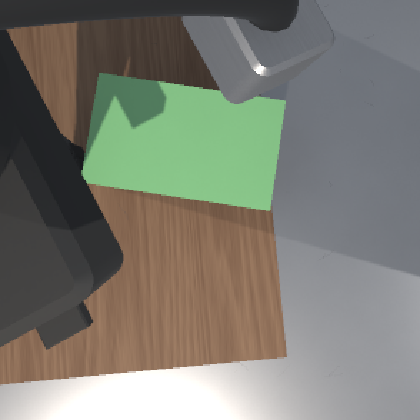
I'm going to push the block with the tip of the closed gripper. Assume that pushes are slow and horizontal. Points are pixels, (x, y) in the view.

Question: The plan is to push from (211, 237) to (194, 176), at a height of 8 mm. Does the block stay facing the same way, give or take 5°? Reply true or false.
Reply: true

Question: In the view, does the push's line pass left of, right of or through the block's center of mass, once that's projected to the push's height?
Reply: Through it

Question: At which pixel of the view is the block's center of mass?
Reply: (187, 147)
